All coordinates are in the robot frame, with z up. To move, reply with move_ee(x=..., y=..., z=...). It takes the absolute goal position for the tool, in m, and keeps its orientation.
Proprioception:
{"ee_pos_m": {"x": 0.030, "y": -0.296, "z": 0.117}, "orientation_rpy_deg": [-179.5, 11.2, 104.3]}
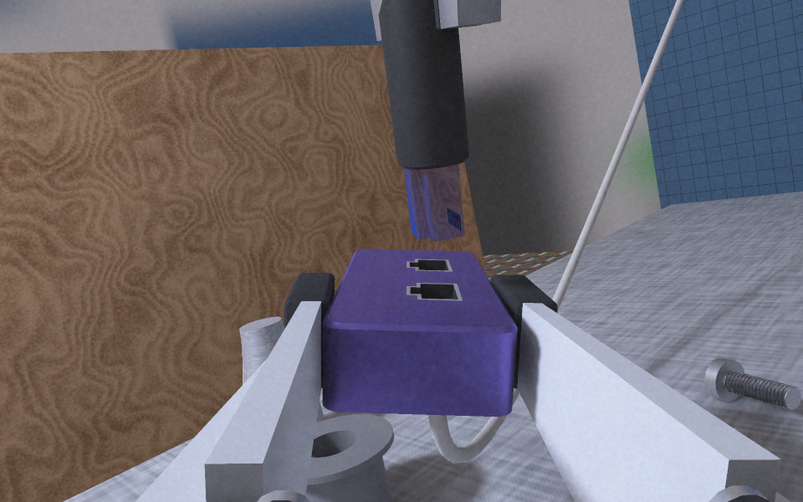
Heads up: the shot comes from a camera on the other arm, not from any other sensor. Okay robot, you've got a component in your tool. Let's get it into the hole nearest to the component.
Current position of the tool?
{"x": 0.030, "y": -0.296, "z": 0.117}
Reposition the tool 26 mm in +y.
move_ee(x=0.030, y=-0.270, z=0.117)
